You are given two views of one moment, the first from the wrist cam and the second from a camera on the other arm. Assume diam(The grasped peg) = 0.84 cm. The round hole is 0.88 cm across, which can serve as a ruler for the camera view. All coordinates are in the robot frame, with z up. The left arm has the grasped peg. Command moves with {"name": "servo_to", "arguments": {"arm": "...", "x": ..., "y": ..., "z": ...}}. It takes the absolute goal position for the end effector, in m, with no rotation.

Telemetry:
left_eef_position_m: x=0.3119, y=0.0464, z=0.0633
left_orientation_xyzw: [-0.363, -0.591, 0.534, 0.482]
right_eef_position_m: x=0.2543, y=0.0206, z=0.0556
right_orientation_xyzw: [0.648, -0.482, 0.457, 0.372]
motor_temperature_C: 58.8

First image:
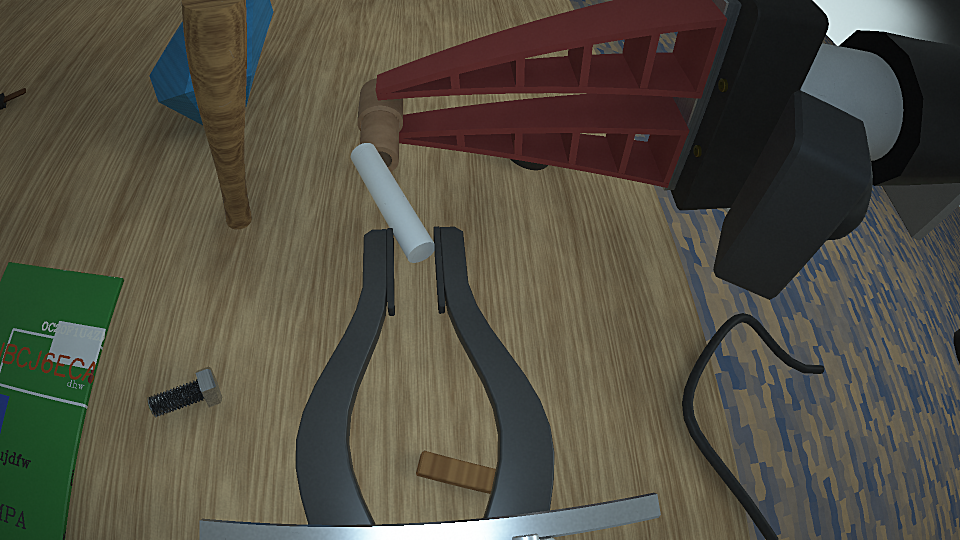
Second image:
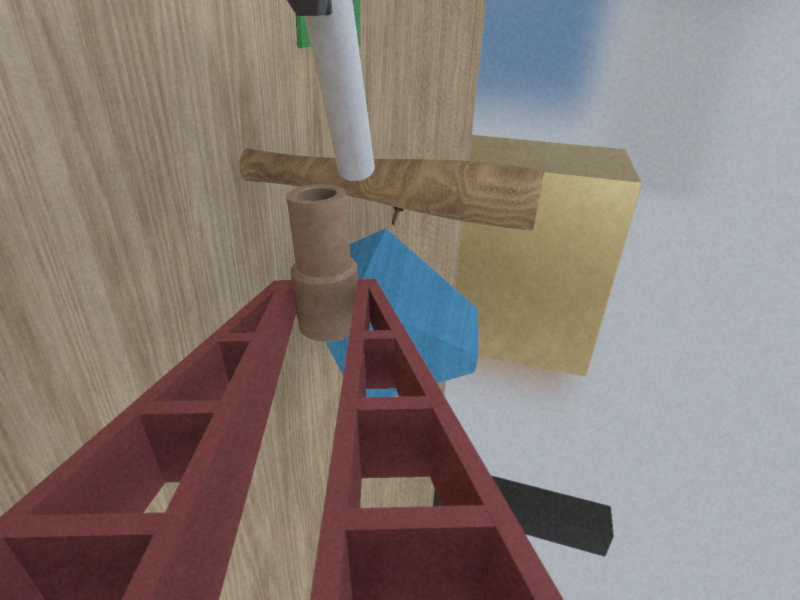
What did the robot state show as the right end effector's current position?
x=0.2543, y=0.0206, z=0.0556
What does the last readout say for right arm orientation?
[0.648, -0.482, 0.457, 0.372]
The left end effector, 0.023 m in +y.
{"name": "servo_to", "arguments": {"arm": "left", "x": 0.3119, "y": 0.0694, "z": 0.0633}}
